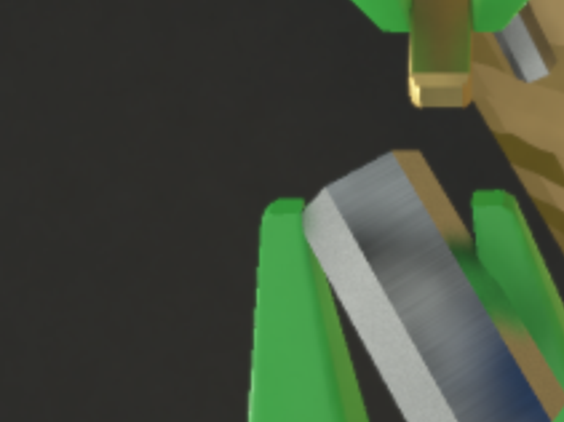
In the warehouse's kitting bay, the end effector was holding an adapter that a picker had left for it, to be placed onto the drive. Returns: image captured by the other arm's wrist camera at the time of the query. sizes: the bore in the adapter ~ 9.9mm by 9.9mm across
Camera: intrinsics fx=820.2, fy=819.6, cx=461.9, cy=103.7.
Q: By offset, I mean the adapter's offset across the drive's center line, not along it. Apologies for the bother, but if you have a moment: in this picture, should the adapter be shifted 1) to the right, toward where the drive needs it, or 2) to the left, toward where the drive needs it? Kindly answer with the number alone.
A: 1
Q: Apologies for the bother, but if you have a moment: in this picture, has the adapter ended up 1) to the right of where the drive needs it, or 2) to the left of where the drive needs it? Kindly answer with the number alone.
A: 2
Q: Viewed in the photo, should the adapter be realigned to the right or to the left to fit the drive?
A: Right
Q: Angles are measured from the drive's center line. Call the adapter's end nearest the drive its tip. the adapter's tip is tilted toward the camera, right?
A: yes
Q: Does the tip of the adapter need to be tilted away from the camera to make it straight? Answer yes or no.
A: yes
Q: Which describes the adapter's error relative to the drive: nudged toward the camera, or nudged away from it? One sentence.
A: It's nudged toward the camera.
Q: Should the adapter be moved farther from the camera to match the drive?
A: Yes
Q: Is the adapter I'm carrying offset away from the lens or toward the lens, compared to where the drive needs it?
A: It's offset toward the lens.
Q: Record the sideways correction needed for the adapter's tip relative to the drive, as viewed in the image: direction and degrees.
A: Right, 32.0°
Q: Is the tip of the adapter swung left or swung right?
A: It's swung left.
